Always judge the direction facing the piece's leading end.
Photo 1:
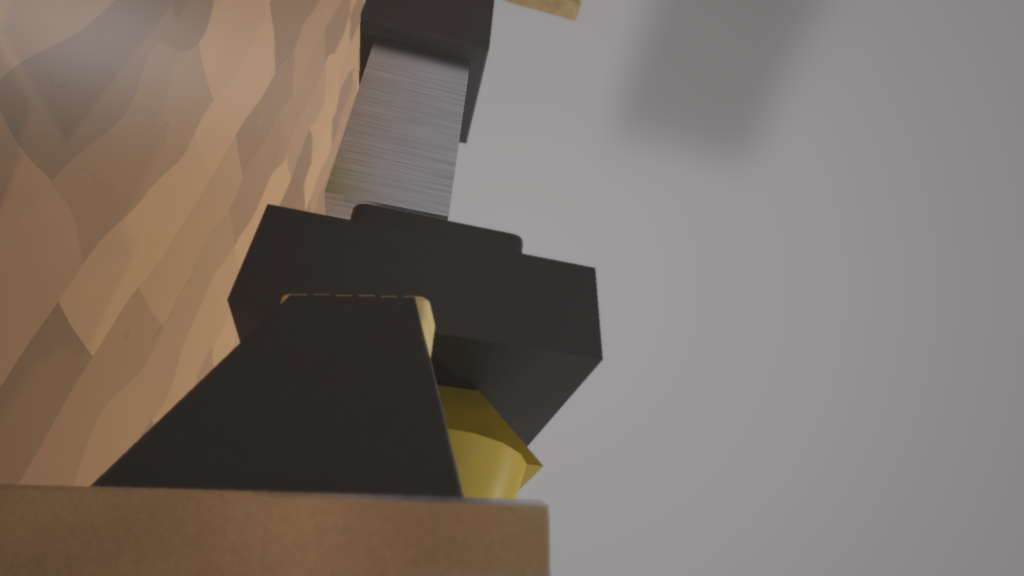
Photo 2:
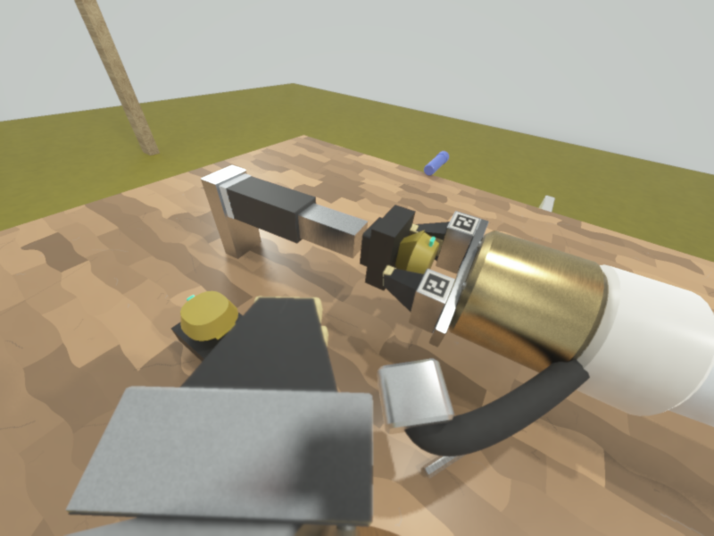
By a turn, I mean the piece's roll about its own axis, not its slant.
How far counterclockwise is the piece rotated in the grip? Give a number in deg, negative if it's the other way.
15.2

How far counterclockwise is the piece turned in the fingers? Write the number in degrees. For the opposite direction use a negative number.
15.2
